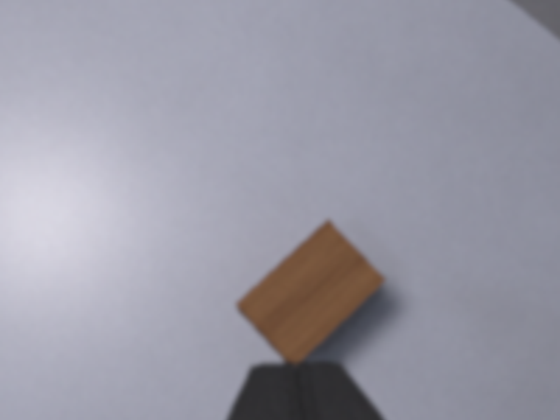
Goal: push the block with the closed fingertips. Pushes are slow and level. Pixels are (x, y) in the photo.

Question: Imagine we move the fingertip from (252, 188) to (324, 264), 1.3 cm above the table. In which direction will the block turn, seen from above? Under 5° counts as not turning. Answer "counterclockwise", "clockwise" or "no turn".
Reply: clockwise
